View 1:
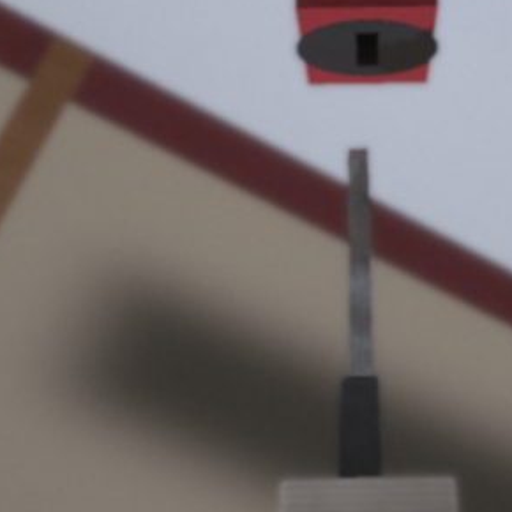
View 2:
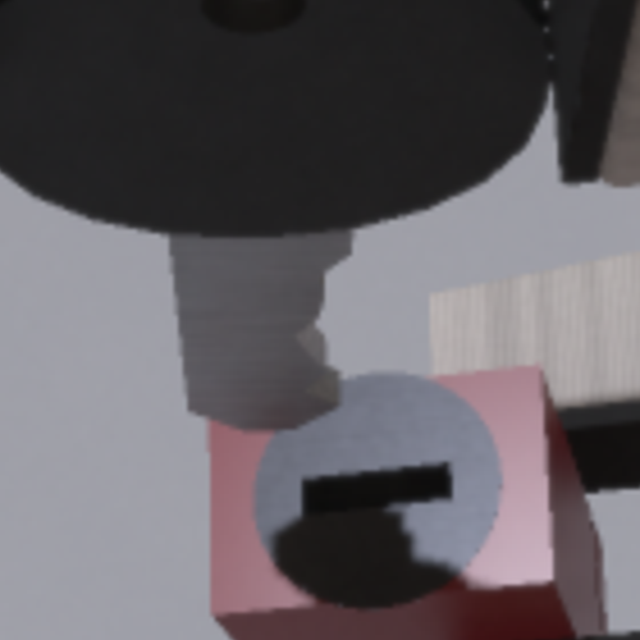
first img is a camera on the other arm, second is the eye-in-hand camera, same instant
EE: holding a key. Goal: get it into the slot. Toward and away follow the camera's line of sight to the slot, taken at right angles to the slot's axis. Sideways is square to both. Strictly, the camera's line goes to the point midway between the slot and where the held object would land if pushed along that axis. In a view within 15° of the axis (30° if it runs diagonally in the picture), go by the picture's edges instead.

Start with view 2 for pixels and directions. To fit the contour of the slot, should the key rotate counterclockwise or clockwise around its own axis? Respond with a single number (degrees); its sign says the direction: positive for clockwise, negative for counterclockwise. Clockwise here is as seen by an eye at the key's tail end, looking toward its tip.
0.8
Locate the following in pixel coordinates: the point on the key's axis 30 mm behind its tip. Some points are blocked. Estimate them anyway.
(258, 134)
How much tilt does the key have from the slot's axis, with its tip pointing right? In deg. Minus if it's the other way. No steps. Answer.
-11.4
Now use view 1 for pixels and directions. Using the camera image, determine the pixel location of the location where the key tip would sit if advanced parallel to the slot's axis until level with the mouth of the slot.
(357, 64)
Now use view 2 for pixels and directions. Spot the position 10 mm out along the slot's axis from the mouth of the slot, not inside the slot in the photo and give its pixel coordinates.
(339, 421)
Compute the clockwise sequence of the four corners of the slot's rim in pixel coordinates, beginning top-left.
(301, 478), (450, 462), (452, 499), (302, 515)
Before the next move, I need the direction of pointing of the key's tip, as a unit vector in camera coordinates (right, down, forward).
[-0.01, 0.34, 0.94]
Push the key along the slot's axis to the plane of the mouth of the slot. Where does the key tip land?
(309, 479)
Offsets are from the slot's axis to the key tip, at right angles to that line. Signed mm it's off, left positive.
3.0 mm
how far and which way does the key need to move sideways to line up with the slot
3.0 mm right
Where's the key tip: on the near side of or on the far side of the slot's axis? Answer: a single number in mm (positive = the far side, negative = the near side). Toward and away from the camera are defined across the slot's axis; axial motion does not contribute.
2.6
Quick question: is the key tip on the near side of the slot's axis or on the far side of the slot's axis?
Far side
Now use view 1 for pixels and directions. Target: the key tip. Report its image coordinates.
(358, 154)
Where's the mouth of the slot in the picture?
(367, 49)
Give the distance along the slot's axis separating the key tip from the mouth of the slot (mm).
9.8 mm
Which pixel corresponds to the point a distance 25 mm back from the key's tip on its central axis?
(362, 402)
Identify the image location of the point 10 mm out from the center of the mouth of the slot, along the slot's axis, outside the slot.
(368, 144)
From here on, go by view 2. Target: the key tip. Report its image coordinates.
(268, 413)
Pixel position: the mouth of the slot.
(376, 489)
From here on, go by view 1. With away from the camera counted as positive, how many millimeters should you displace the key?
-3.9 mm
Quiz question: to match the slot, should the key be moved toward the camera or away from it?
Toward it
